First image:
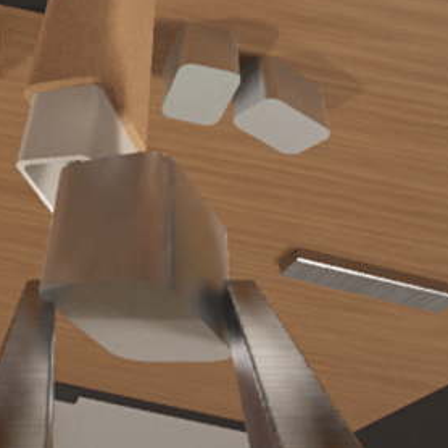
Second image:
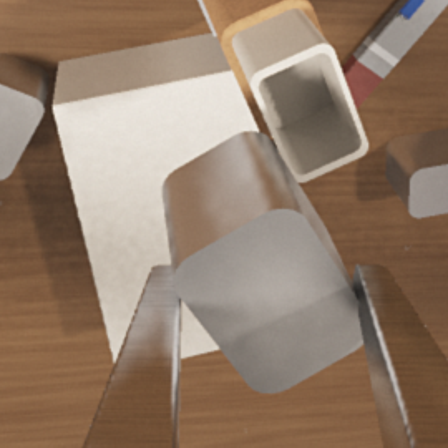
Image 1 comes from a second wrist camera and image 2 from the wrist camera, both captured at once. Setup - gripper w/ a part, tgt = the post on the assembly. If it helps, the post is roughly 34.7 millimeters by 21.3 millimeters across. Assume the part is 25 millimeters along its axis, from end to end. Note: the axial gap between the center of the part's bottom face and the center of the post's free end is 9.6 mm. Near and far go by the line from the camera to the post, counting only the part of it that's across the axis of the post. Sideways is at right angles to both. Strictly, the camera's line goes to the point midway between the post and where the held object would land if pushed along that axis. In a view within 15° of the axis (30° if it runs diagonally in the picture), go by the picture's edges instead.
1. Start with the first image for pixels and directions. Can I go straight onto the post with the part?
Not yet. Twist the part 7° clockwise, as seen from its rear end. Move the part 17.5 mm left and 18.6 mm to the far side. Then slide it straight on.
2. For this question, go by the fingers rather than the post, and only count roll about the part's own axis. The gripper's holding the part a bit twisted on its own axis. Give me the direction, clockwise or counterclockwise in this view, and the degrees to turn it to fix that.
Clockwise, 29°
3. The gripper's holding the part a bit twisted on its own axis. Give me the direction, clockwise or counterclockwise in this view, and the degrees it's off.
Counterclockwise, 29°
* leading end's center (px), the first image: [145, 203]
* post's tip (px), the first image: [75, 194]
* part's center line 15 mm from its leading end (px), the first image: [141, 270]
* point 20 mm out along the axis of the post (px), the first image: [63, 271]
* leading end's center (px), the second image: [247, 214]
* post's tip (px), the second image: [311, 116]
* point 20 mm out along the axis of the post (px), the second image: [342, 168]
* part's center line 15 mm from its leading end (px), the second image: [263, 264]
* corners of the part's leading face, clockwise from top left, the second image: [150, 182], [258, 119], [335, 242], [236, 299]
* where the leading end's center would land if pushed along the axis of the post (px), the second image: [238, 186]
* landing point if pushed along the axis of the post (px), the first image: [147, 166]
